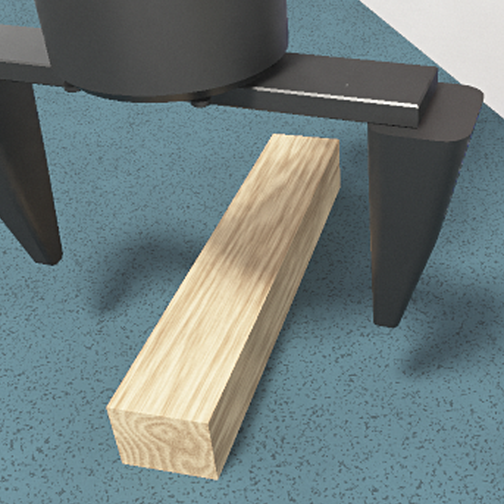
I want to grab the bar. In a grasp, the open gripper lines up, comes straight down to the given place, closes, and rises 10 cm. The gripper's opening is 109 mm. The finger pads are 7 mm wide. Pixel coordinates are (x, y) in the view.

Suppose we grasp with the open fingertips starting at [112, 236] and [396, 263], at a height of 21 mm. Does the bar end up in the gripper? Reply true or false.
true
